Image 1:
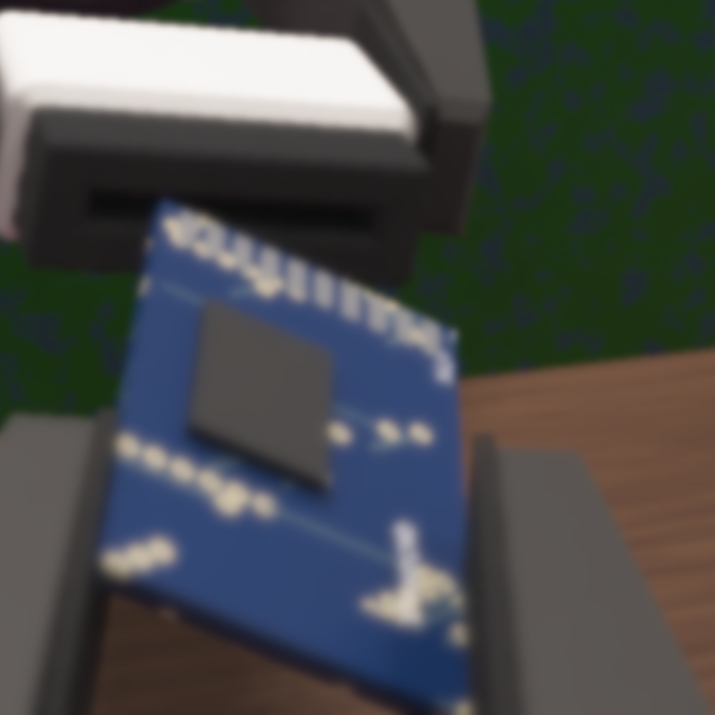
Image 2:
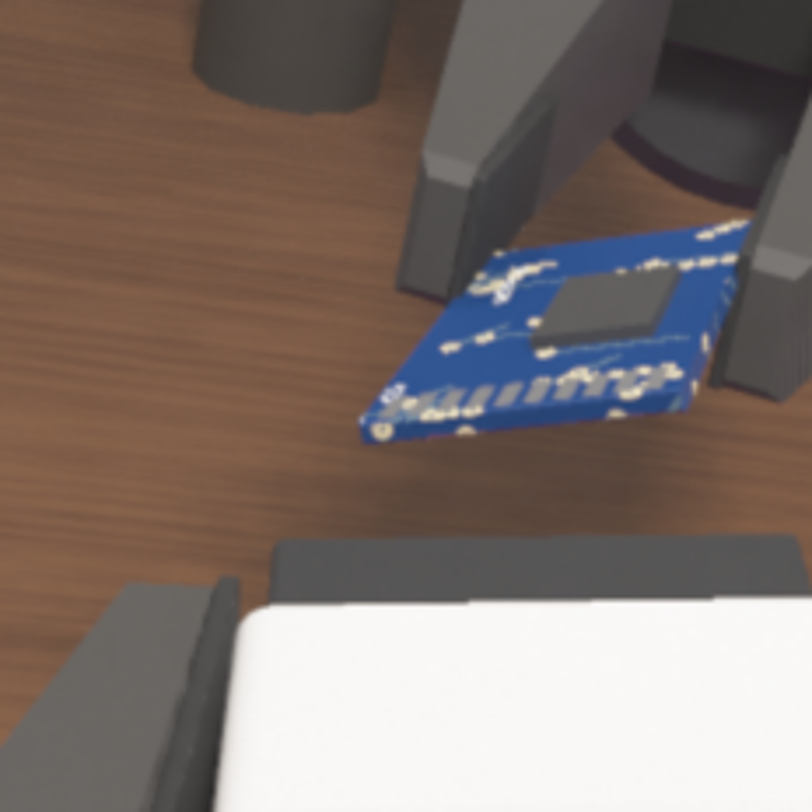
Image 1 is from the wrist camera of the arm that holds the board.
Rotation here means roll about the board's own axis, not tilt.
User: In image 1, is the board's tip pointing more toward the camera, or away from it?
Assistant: away
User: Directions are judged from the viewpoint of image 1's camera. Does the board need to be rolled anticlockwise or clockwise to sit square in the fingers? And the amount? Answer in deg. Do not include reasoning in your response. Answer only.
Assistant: anticlockwise, 23.6°
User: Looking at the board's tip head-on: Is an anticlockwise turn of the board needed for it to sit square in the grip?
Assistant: no
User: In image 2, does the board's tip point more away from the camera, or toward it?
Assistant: toward
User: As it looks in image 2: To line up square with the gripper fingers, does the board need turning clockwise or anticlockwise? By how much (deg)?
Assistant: clockwise, 23.6°
